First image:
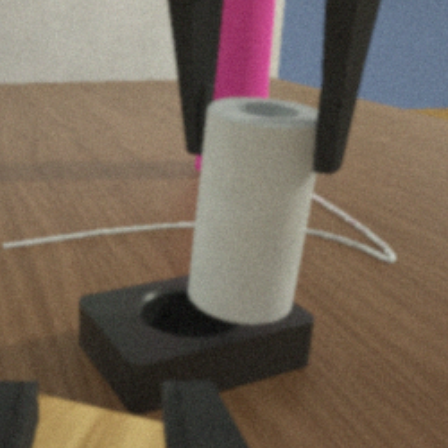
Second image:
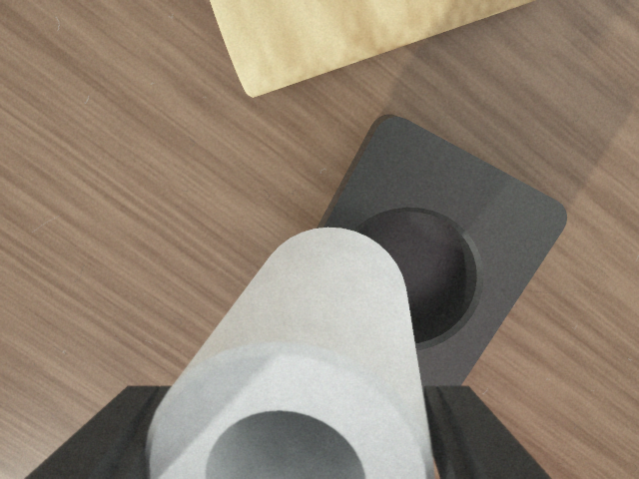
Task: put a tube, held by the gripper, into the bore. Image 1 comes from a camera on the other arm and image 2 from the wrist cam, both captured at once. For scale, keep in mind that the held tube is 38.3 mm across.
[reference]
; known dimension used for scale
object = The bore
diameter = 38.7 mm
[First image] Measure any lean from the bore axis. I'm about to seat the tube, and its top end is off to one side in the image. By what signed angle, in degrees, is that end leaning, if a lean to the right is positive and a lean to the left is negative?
3°
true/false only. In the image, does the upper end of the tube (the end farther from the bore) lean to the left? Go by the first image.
false
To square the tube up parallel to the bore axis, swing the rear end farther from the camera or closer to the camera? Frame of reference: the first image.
farther
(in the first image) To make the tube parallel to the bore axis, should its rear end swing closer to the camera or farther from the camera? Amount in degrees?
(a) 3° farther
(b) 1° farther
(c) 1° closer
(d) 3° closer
a
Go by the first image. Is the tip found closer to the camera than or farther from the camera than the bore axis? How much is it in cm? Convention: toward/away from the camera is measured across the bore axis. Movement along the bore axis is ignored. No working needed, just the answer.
closer, 0.89 cm
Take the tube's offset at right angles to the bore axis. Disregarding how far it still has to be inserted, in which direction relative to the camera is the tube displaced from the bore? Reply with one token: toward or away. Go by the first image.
toward
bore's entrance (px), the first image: [189, 310]
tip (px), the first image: [239, 295]
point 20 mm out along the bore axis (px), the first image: [191, 264]
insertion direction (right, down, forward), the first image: [-0.01, 0.94, 0.33]
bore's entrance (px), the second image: [407, 281]
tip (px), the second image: [330, 301]
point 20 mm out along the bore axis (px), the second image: [417, 309]
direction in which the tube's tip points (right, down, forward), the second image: [0.10, -0.22, 0.97]
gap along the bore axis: 1.28 cm
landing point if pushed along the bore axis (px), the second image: [331, 284]
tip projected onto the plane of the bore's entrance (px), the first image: [237, 325]
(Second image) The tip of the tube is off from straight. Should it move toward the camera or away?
toward
